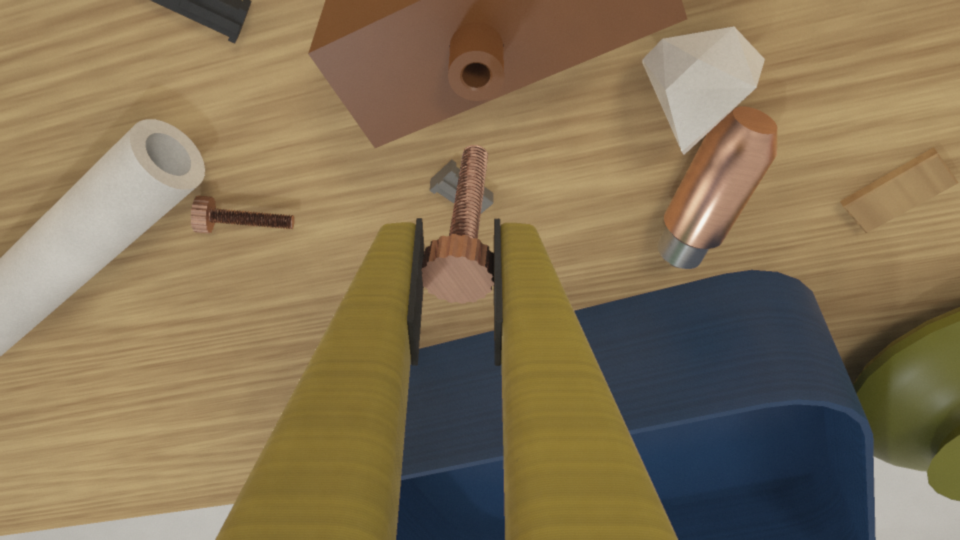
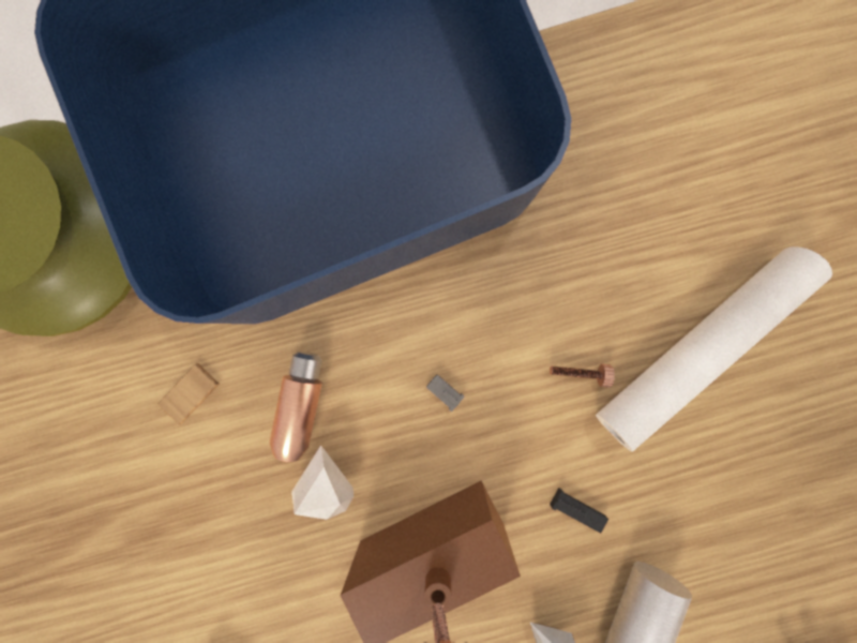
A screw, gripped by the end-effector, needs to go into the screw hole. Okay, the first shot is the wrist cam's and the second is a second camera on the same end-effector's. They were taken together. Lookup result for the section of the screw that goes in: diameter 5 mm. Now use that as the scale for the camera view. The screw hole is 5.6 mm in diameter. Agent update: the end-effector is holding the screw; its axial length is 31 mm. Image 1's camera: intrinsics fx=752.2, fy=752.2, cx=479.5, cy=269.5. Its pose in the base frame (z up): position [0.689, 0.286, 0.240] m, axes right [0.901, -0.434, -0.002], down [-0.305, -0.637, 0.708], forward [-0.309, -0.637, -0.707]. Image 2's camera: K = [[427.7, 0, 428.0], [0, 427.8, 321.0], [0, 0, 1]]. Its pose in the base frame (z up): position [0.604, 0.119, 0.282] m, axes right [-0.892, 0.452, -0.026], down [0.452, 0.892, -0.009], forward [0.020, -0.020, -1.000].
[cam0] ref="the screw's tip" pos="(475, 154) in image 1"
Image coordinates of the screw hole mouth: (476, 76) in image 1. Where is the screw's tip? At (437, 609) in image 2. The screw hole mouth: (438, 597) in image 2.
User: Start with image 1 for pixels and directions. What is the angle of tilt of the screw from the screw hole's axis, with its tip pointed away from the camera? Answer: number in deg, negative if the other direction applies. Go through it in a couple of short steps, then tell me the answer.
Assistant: If it were straight, the screw would be seen about 36° from end-on
It's seen about 41° from end-on
Its rear end leans 41 - 36 = 5° away from the camera, so its tip points towards the camera
Answer: -5

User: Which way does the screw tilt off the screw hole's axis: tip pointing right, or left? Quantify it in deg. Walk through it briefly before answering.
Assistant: Tip at (475, 154)
30 mm back along its center line: (457, 276)
If it were straight, that would be at (474, 266)
The difference has a component of 16.8 px left
At about 6.23 px/mm, that's 16.8 / 6.23 = 2.7 mm
Its rear end leans asin(2.7 / 30) = 5° that way, so its tip points right
Answer: right, 5 degrees

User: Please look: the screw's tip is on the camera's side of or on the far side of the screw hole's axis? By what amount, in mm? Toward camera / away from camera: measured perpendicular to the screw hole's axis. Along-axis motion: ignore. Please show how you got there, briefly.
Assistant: Image 1: tip at (475, 154), screw hole at (476, 76)
Image 2: tip at (437, 609), screw hole at (438, 597)
Let g be the gap along the axis, d the offset away from image 1's camera, and s the offset to the right in image 1
s ≈ 0.0 mm
In image 1 it looks 14.1 mm out along the axis: 0.51 g + 0.86 d = 14.1
In image 2 it looks 3.9 mm out along the axis: 0.53 g - 0.85 d + 0.01 s = 3.9
Solving: g = 17.2 mm, d = 6.2 mm
Answer: far side, 6.2 mm

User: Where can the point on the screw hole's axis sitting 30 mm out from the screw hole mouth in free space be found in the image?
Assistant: (475, 169)

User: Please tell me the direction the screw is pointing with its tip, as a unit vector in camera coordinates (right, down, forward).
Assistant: [0.09, -0.76, 0.65]

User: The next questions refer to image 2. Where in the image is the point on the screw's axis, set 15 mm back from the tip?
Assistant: (441, 636)

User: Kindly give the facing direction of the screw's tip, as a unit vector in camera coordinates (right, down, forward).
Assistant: [-0.06, 0.09, 0.99]

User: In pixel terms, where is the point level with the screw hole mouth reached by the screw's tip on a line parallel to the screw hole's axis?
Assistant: (438, 581)

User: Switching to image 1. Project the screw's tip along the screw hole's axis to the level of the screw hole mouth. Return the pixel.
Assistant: (476, 103)
